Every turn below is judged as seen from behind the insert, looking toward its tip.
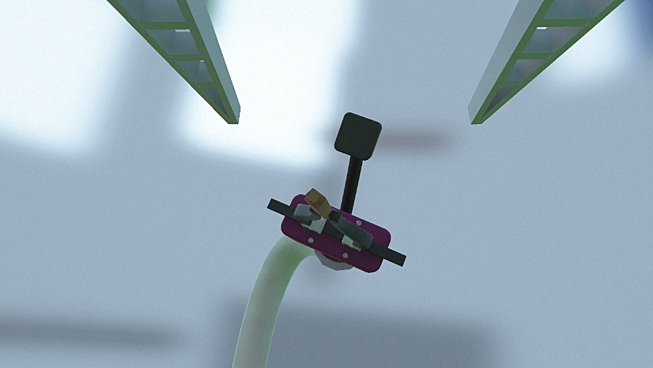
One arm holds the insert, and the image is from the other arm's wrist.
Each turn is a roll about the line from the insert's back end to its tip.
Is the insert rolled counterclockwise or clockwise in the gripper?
Counterclockwise
